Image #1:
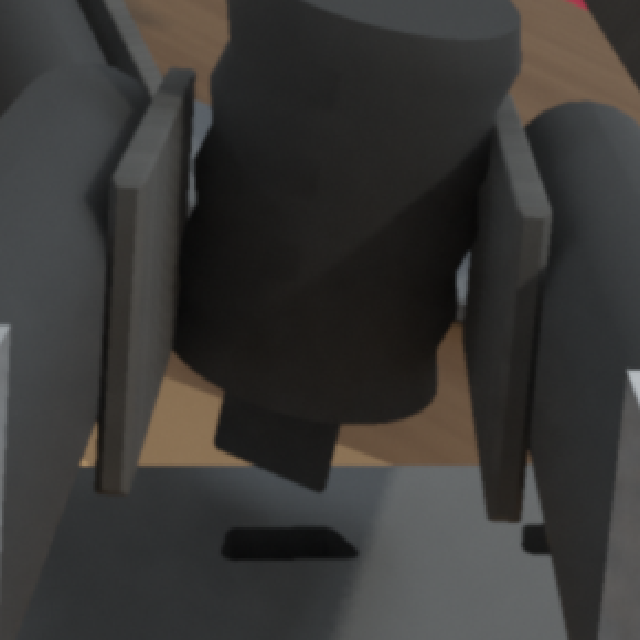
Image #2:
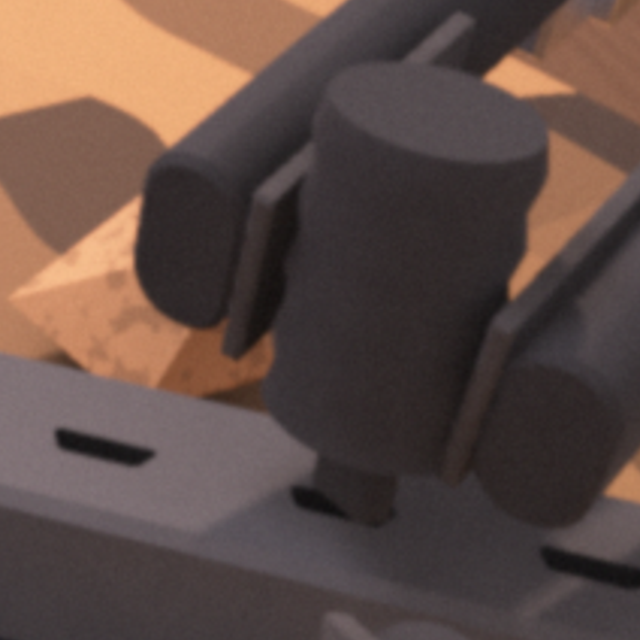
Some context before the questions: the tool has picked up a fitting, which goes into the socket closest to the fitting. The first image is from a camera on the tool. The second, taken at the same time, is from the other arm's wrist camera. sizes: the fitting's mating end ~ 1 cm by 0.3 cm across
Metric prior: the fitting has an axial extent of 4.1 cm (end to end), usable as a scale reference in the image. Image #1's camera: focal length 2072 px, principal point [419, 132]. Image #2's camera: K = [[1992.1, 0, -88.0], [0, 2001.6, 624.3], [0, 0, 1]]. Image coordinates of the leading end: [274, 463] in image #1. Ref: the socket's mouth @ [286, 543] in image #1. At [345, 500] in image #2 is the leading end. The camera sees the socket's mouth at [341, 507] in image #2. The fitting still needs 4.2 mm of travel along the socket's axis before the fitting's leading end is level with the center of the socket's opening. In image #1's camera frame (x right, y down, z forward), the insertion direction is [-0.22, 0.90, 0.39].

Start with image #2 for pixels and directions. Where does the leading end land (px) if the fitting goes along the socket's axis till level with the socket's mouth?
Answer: [337, 534]
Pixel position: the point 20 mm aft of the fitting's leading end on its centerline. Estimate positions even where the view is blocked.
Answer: [386, 324]
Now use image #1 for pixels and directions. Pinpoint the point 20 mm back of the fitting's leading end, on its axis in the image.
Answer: [324, 243]
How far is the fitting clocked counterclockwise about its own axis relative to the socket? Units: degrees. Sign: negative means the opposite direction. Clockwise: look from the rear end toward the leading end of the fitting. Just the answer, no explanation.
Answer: -41
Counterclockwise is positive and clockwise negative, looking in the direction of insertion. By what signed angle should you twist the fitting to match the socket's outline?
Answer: +41°
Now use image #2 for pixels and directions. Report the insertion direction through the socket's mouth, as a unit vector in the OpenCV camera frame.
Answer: [-0.06, 0.78, 0.63]
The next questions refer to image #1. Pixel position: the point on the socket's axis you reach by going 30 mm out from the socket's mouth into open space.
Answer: [365, 206]
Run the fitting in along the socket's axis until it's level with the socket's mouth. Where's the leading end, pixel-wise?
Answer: [264, 506]
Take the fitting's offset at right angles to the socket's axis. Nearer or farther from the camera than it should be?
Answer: farther
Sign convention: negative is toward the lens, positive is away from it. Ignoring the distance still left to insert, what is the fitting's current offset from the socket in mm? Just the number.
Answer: 4.3
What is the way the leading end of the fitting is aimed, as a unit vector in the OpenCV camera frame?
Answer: [-0.22, 0.90, 0.39]
